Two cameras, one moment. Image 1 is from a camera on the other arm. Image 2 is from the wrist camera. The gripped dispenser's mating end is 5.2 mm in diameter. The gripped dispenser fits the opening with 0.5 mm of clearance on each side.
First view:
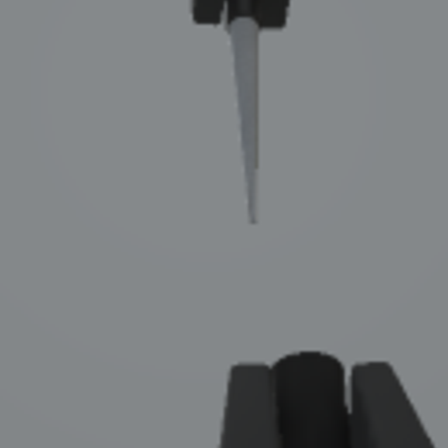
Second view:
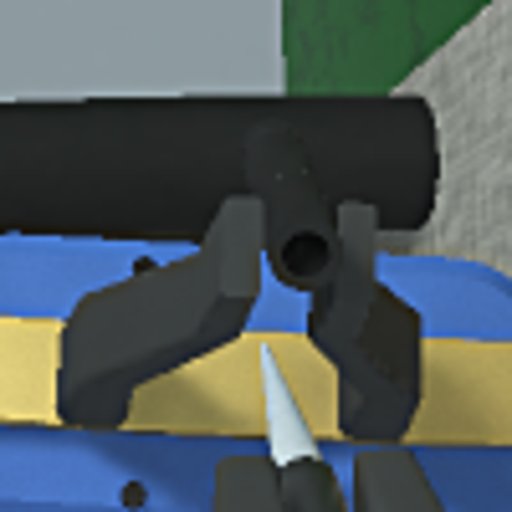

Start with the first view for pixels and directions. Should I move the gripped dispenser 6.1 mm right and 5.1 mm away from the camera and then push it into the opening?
No. Swing the gripped dispenser's rear end 5.1° toward the camera, pivoting on its tip. Then make that move, and slide it straight in.
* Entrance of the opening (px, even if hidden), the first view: (306, 372)
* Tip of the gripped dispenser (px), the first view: (253, 222)
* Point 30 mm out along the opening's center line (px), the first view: (295, 200)
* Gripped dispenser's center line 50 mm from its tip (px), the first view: (243, 17)
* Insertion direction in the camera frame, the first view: [0.00, 0.68, -0.73]
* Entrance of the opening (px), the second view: (305, 254)
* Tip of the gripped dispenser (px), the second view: (264, 347)
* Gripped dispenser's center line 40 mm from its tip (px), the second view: (297, 462)
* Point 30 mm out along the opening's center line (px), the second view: (332, 336)
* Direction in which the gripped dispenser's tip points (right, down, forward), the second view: [0.01, -0.09, 1.00]
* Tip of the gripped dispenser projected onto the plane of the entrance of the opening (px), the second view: (251, 287)
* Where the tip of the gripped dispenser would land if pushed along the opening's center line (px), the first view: (257, 352)

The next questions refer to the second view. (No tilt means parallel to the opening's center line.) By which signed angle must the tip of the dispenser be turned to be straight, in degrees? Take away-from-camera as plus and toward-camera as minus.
-4.9°
